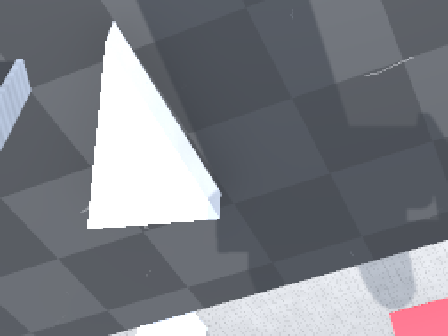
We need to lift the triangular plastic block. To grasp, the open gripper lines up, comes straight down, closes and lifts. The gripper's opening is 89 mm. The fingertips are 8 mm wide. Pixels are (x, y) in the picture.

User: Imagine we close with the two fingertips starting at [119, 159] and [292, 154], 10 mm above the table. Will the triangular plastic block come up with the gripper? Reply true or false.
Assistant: false
